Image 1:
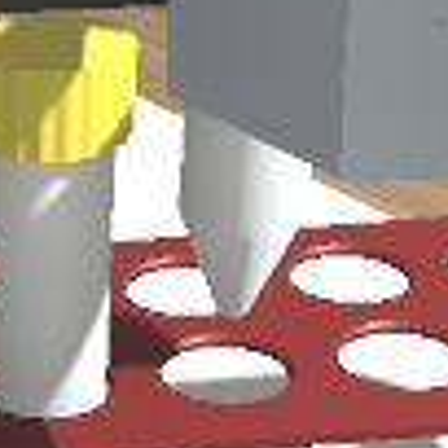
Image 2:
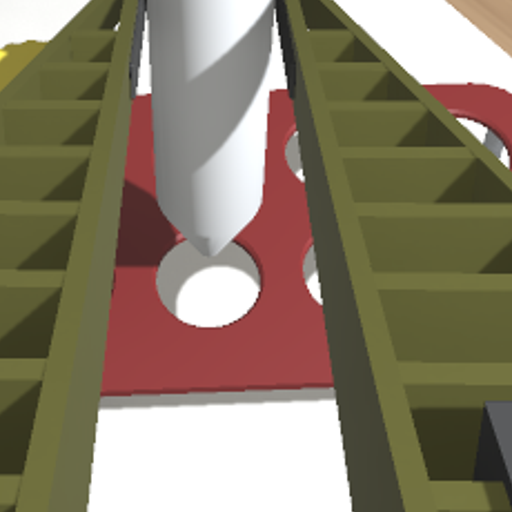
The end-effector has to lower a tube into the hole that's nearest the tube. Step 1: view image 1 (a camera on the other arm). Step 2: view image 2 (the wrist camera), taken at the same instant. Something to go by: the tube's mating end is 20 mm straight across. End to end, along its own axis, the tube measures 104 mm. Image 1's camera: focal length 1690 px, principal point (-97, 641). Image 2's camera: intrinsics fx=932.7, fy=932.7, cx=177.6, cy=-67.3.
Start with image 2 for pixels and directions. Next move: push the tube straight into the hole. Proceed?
Yes. It's lined up and straight, so slide it straight in.
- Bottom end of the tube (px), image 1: (232, 310)
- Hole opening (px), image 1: (225, 367)
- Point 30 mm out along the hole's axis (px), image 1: (241, 201)
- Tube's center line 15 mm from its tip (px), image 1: (240, 226)
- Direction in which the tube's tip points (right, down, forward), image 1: [0.04, 0.78, 0.63]
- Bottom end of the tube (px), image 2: (208, 245)
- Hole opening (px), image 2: (207, 275)
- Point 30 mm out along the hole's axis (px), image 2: (208, 185)
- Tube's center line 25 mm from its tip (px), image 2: (209, 166)
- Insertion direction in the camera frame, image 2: [0.02, 0.79, 0.62]
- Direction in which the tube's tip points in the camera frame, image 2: [0.02, 0.79, 0.62]
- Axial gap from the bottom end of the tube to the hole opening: 10.8 mm
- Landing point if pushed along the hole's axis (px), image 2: (208, 275)
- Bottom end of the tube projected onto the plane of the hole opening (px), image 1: (226, 367)
